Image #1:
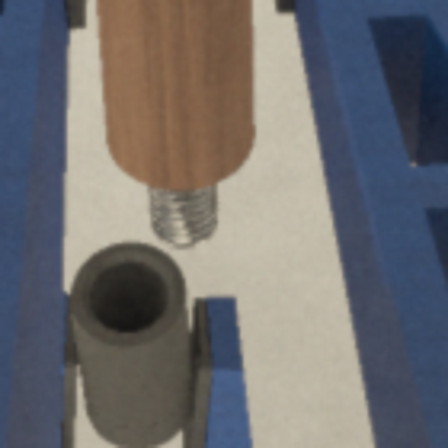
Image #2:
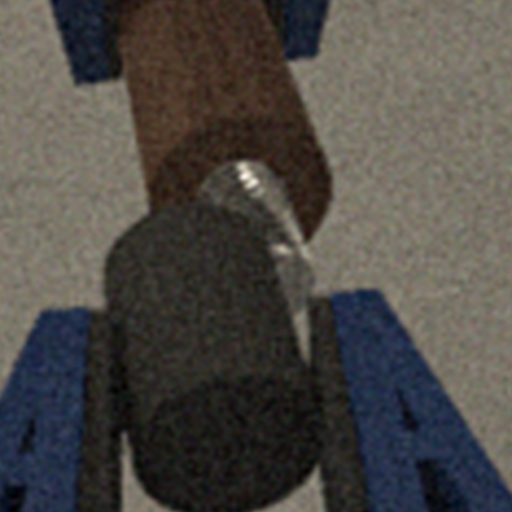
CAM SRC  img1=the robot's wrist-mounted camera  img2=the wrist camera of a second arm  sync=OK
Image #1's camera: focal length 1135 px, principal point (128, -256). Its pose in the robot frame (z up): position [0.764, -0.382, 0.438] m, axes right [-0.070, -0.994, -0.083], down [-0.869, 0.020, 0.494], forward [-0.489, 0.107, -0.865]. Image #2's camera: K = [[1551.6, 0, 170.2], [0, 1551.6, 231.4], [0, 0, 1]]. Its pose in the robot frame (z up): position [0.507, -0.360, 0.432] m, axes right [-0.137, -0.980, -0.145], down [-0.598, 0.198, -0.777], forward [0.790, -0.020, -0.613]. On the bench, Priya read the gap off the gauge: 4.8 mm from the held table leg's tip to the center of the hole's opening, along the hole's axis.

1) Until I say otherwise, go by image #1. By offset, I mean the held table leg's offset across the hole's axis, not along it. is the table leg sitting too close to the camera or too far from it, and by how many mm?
too far from the camera, 6.5 mm

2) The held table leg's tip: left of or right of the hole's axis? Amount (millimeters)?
Right, 8.7 mm

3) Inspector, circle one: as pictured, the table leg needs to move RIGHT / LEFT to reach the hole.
Left

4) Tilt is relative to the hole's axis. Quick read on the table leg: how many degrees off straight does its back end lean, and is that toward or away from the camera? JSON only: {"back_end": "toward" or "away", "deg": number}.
{"back_end": "away", "deg": 3}

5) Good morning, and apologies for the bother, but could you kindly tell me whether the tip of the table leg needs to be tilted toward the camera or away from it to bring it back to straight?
Away

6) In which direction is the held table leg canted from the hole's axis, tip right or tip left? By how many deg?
Left, 1°

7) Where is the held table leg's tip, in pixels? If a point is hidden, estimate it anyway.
(184, 223)

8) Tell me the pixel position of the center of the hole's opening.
(128, 291)

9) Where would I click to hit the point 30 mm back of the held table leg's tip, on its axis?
(176, 58)

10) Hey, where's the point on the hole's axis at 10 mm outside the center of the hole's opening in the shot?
(123, 243)

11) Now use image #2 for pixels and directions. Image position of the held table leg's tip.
(267, 288)

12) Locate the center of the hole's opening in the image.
(187, 273)

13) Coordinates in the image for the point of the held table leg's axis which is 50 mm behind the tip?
(201, 60)

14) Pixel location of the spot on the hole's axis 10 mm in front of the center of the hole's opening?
(173, 212)

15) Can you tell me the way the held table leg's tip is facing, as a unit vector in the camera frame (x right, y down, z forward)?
[0.12, 0.55, -0.83]

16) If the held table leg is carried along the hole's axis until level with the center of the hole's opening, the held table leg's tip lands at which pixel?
(276, 318)

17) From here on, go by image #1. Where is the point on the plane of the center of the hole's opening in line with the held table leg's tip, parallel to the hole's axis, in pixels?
(185, 245)
